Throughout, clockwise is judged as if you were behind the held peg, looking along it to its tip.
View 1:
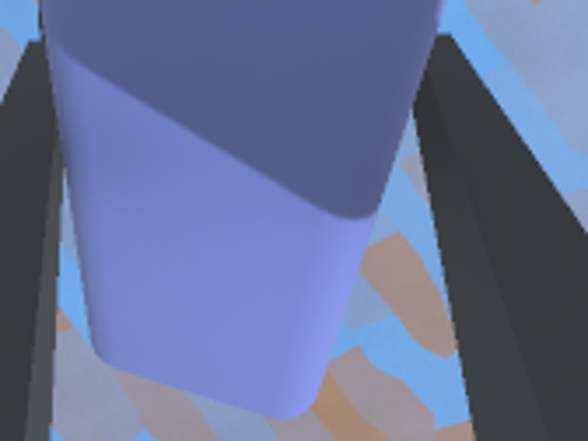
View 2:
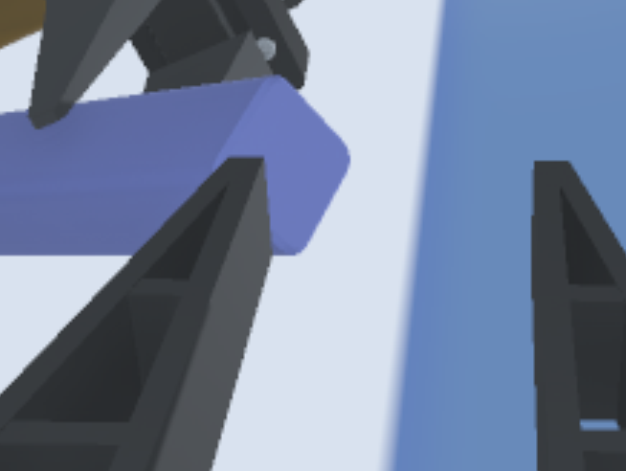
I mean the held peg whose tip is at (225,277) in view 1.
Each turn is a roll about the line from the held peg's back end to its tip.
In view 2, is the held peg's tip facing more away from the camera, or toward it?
Toward
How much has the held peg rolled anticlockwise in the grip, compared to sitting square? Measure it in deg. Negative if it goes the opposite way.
-18
